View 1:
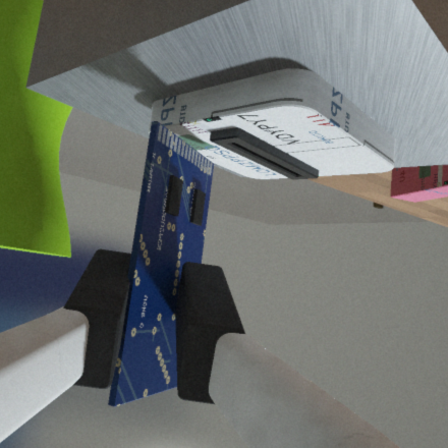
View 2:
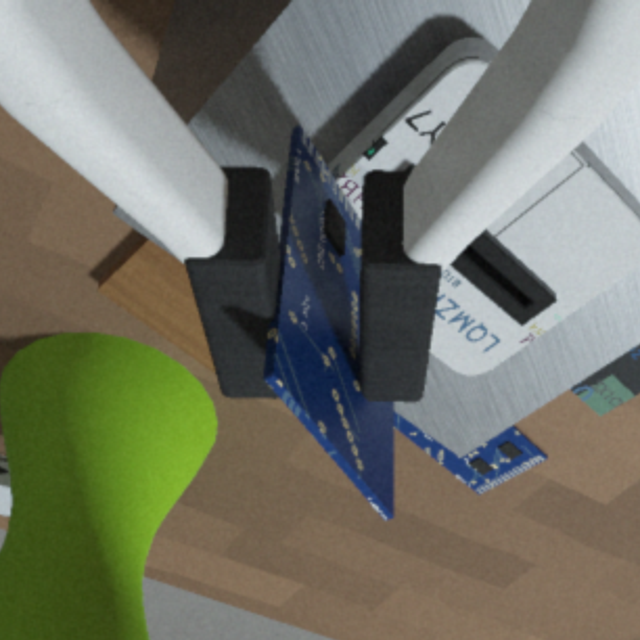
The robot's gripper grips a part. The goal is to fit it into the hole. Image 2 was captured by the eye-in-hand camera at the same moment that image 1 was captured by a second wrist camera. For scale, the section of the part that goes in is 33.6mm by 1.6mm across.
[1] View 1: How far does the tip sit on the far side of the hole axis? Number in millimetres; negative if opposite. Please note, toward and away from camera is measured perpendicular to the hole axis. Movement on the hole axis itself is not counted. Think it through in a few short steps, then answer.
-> View 1: tip at (186, 144), hole at (268, 161)
View 2: tip at (346, 204), hole at (471, 255)
Let g be the gap along the axis, d the offset away from view 1's camera, and s the offset to the right in view 1
s ≈ -21.9 mm
In view 1 it looks -2.4 mm out along the axis: 0.96 g + 0.26 d + 0.02 s = -2.4
In view 2 it looks -11.3 mm out along the axis: 0.6 g + 0.8 d + 0.03 s = -11.3
Solving: g = 2.0 mm, d = -14.8 mm
Answer: -14.8
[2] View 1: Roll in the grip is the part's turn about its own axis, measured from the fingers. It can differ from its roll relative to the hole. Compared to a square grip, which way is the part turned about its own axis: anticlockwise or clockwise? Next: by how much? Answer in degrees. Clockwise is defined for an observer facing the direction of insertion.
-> Anticlockwise, 30 degrees
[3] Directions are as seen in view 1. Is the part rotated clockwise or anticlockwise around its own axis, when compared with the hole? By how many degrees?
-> Clockwise, 18 degrees
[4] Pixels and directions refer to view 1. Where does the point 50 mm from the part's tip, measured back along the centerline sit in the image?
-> (158, 348)
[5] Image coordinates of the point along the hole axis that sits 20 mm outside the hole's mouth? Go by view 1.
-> (260, 232)
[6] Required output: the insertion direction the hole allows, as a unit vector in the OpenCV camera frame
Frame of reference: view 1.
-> [0.14, -0.98, 0.16]
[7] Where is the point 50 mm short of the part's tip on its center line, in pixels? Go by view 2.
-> (336, 403)
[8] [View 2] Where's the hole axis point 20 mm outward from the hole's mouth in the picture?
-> (477, 325)
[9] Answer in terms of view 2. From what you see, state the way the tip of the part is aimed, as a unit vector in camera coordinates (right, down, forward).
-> [0.02, -0.80, 0.60]
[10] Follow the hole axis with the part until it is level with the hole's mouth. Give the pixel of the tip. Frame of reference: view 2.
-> (346, 197)
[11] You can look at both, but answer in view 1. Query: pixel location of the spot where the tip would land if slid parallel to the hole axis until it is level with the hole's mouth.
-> (187, 136)
